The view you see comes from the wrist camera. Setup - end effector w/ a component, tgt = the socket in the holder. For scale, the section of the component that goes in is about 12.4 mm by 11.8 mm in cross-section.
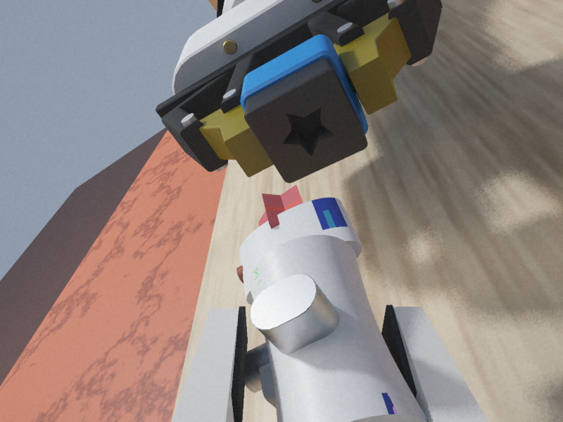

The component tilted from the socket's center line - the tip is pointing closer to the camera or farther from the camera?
Closer
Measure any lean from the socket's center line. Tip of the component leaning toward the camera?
Yes
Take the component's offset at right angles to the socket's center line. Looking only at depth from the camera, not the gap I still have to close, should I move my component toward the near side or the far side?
Toward the near side.
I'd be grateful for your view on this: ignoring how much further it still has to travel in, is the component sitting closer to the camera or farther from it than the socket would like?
farther
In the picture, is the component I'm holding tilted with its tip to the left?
Yes
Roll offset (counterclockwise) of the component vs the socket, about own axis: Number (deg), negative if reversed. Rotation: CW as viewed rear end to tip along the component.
0
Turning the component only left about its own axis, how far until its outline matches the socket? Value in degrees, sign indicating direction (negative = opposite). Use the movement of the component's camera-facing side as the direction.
0
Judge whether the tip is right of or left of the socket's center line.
Left
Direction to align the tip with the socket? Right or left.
Right
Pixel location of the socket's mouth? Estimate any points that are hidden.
(307, 131)
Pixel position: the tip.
(283, 207)
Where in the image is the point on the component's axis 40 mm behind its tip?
(328, 360)
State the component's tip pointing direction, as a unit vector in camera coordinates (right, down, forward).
[-0.17, -0.61, 0.78]
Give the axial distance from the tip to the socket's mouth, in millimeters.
20.8 mm
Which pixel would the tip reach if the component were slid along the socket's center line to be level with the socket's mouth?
(282, 160)
